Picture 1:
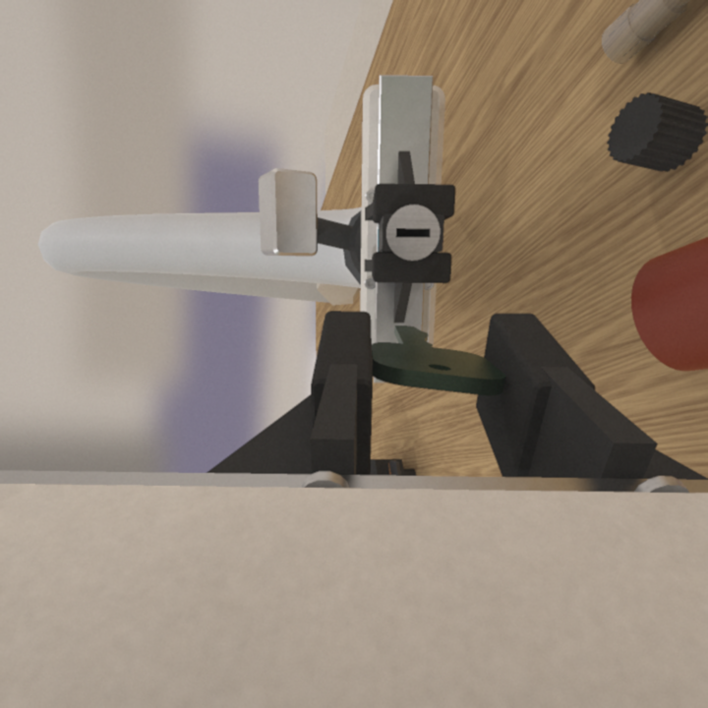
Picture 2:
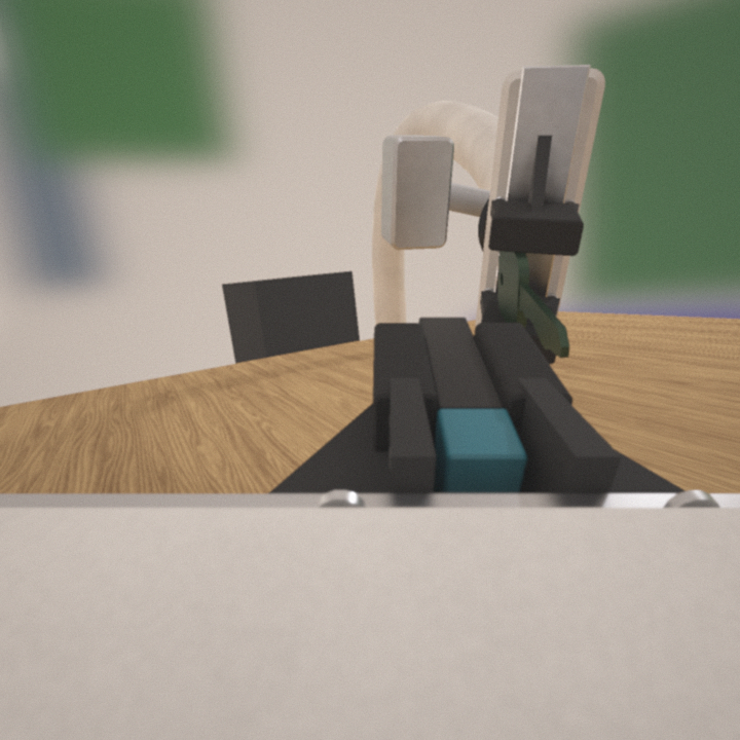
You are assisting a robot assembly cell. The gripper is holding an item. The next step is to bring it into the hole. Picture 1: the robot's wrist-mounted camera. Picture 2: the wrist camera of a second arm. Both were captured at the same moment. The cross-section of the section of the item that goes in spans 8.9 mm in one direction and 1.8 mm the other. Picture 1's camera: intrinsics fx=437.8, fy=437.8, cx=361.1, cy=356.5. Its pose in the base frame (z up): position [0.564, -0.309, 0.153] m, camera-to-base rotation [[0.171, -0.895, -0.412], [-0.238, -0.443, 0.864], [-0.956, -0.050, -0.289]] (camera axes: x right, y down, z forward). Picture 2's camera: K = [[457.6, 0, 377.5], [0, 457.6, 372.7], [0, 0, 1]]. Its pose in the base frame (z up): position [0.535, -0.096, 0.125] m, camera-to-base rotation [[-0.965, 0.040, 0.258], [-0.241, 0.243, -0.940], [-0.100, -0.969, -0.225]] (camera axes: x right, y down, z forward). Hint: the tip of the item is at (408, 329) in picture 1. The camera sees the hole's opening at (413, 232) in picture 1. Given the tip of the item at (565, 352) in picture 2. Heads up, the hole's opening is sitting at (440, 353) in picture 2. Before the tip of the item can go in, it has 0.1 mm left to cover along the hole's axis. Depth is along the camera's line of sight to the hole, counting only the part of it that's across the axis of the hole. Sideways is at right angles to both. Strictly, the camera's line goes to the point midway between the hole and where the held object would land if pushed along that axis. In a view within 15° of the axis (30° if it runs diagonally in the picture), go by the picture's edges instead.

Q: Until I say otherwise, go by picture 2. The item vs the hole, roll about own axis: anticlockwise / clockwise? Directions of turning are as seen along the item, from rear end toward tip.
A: clockwise
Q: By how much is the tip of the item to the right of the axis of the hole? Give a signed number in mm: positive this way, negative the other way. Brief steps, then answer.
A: Tip at (565, 352), hole at (440, 353)
Gap along the axis ≈ 0.1 mm
Pushed straight in, it lands at (565, 352)
Its miss has a component of 111.2 px to the right
Scale that way ≈ 4.8 px/mm
Offset = 111.2 / 4.8 = 23.2 mm
=> 23.2
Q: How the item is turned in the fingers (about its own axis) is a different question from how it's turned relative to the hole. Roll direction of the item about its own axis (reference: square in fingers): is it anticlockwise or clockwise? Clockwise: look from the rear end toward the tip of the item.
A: clockwise
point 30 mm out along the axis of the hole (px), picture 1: (428, 224)
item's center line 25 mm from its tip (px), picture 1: (419, 345)
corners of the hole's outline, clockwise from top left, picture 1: (396, 228), (430, 228), (429, 237), (395, 237)
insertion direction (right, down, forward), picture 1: [0.00, -0.22, 0.98]
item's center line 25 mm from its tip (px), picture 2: (531, 309)
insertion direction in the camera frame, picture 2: [0.00, 0.49, -0.87]
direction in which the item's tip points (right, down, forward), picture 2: [0.00, 0.49, -0.87]
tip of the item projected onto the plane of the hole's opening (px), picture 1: (408, 329)
